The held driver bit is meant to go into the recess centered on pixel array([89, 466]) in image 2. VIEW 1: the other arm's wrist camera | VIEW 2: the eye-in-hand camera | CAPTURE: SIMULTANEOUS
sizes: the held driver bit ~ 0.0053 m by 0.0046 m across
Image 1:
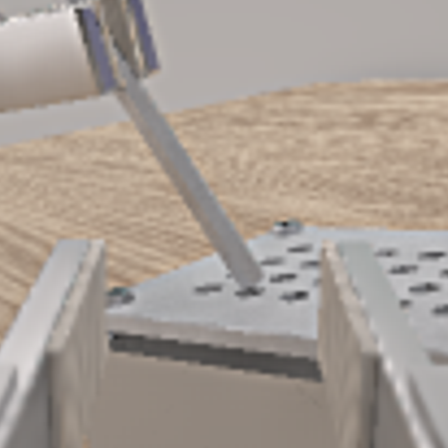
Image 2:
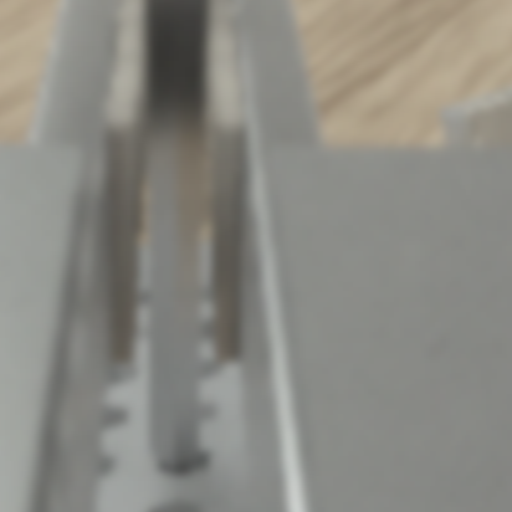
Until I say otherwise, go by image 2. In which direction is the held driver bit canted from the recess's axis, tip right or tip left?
Left

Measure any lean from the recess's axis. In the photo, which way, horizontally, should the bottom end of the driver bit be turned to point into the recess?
Right

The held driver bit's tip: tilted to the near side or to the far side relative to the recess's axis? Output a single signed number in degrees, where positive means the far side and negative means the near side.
+27

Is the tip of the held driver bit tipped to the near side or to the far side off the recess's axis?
Far side

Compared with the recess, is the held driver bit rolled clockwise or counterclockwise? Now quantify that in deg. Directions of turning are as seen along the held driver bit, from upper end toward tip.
Hard to tell from this view: somewhere between 21° clockwise and 19° counterclockwise. I'd look again from closer, or from another side.
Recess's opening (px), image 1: [282, 277]
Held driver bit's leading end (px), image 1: [255, 285]
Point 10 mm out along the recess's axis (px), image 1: [274, 223]
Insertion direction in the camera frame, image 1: [0.15, 0.95, 0.26]
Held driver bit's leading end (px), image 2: [174, 446]
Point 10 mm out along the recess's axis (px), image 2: [76, 371]
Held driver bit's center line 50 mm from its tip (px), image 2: [176, 51]
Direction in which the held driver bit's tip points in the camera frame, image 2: [-0.01, 0.76, 0.65]
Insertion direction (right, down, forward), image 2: [0.11, 0.96, 0.25]
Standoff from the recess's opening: 1.2 mm
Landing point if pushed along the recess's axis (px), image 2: [175, 457]
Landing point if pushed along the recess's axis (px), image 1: [256, 291]

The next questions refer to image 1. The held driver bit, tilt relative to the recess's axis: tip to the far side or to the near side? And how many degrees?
Near side, 11°

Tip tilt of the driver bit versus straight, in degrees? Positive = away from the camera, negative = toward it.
-11°
